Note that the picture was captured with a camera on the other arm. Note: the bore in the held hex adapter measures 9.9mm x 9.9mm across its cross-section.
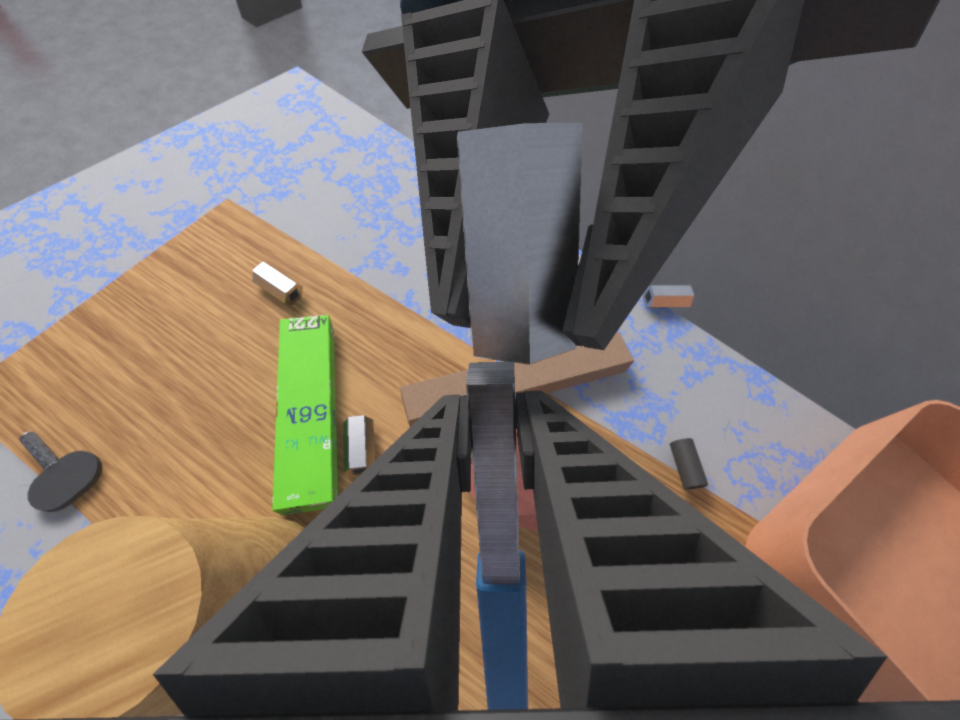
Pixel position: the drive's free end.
x=490, y=372
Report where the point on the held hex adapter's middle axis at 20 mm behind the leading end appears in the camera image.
x=518, y=240
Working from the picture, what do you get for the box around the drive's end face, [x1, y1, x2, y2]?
[465, 361, 515, 384]
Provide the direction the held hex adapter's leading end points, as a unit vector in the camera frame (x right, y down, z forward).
[0.07, 0.92, 0.39]
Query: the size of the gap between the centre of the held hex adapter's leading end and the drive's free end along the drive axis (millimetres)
5.3
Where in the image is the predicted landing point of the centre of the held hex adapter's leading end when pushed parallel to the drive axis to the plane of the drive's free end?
x=521, y=366
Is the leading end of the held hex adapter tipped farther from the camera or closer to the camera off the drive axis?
closer
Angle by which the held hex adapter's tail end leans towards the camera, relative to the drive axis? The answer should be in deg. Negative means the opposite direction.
-4
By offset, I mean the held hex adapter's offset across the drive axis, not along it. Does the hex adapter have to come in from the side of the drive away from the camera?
Yes
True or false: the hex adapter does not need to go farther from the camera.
True
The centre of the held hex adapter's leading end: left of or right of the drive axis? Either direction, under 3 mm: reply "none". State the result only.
right
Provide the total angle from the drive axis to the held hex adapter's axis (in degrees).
4
